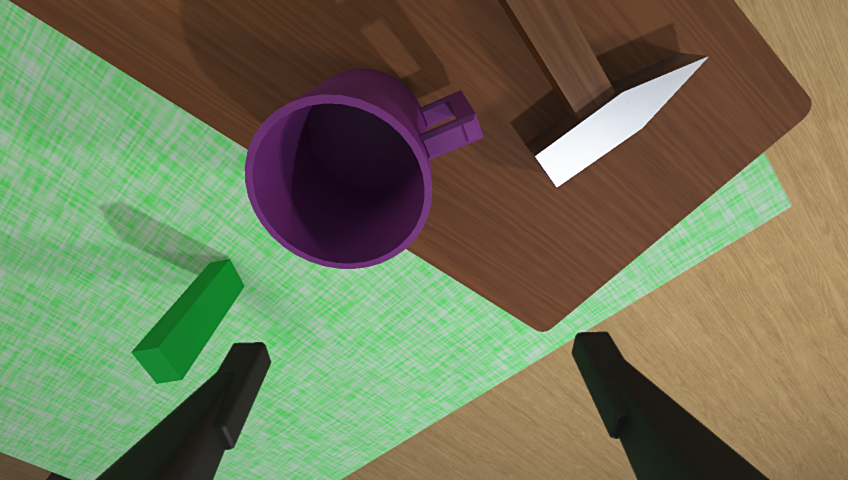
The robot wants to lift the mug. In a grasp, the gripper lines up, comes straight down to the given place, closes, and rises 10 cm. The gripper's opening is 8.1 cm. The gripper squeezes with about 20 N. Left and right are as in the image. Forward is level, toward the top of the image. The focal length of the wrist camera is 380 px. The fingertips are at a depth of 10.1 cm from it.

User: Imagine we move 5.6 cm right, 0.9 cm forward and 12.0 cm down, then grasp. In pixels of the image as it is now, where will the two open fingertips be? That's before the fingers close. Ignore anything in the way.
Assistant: [449, 169] and [602, 164]

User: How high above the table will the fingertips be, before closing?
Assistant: 7.6 cm

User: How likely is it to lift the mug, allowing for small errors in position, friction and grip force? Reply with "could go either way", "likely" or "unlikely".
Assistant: unlikely

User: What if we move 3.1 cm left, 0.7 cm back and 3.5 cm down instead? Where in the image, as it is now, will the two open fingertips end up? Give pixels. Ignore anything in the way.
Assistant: [221, 291] and [448, 284]

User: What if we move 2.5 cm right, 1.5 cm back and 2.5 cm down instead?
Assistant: [376, 329] and [611, 322]
